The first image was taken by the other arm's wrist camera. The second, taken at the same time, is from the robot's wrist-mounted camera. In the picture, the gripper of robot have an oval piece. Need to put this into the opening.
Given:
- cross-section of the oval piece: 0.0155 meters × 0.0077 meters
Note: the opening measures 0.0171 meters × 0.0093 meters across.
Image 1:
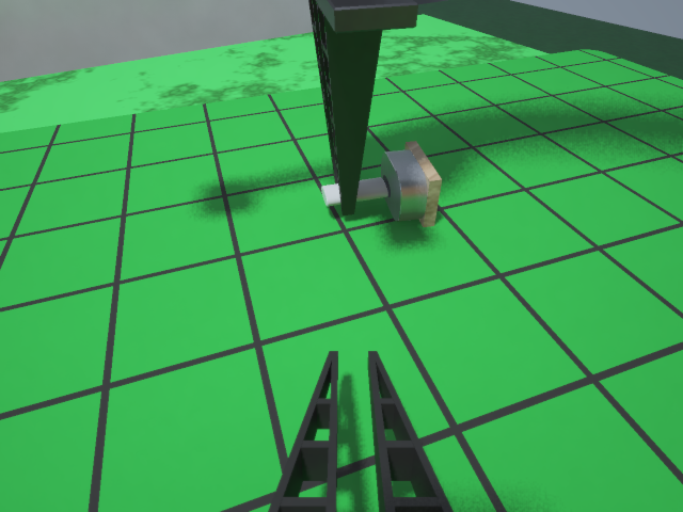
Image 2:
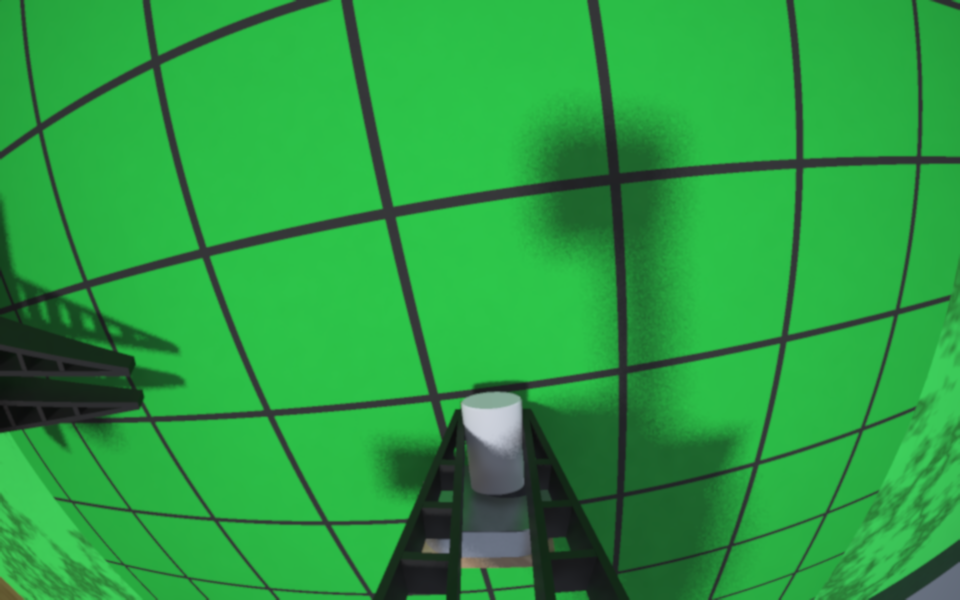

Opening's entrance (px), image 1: [386, 186]
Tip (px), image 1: [383, 186]
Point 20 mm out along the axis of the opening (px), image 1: [350, 190]
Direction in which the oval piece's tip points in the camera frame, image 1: [0.97, -0.18, 0.16]
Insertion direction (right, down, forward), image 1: [0.99, -0.13, 0.11]
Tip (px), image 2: [497, 485]
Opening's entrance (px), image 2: [507, 486]
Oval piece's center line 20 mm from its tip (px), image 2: [493, 436]
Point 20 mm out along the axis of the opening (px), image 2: [510, 438]
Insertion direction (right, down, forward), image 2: [0.00, 0.91, 0.42]
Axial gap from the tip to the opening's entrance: 2.4 mm
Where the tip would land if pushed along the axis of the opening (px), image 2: [497, 491]
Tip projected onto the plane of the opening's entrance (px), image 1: [388, 186]
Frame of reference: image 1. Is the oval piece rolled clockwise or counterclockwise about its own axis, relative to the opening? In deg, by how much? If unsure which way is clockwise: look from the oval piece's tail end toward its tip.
0.0°
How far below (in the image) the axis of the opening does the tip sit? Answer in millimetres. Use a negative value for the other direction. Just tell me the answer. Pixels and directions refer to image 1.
0.2
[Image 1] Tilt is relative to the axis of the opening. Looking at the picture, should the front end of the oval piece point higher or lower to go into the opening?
lower
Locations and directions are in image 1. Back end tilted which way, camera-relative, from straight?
Toward the camera.
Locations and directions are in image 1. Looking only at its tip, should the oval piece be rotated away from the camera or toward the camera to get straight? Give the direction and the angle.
Toward the camera, 3.5°
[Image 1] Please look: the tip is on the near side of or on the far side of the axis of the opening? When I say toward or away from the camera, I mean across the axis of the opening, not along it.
Near side
